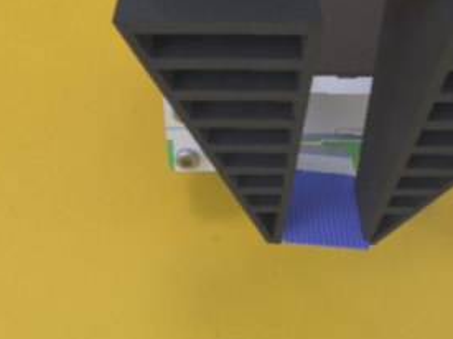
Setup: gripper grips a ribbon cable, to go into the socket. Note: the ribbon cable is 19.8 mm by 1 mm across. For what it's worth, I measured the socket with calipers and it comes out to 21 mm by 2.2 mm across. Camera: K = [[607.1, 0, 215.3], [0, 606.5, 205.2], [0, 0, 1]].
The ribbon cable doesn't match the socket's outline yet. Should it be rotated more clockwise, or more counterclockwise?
It should be rotated more counterclockwise.

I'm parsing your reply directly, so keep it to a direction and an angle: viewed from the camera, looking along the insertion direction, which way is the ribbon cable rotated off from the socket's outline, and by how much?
clockwise 6.7°

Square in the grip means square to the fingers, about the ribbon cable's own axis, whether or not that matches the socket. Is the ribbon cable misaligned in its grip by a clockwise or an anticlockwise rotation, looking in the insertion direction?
Clockwise

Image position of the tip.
[312, 146]

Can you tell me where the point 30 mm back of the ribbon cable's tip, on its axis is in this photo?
[324, 233]

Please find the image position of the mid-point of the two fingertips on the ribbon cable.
[317, 219]

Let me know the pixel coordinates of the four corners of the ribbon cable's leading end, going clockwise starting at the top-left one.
[276, 140], [349, 148], [348, 151], [275, 143]

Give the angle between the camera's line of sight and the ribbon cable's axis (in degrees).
42.8 degrees

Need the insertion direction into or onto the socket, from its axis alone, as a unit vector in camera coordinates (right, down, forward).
[0.01, -0.74, 0.67]

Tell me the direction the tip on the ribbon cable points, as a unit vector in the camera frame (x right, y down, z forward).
[0.01, -0.74, 0.67]

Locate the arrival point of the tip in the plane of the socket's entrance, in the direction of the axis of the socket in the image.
[311, 138]
